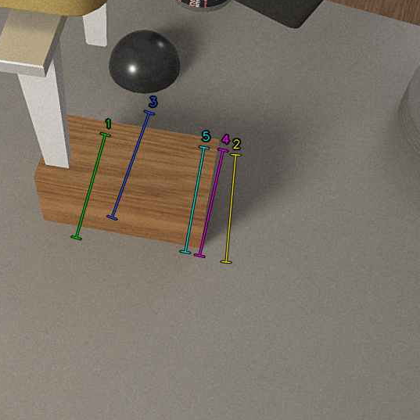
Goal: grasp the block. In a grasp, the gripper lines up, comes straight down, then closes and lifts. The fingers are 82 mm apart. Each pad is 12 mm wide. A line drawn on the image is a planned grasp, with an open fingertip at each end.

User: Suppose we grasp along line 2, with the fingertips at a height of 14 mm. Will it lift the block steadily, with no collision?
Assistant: No
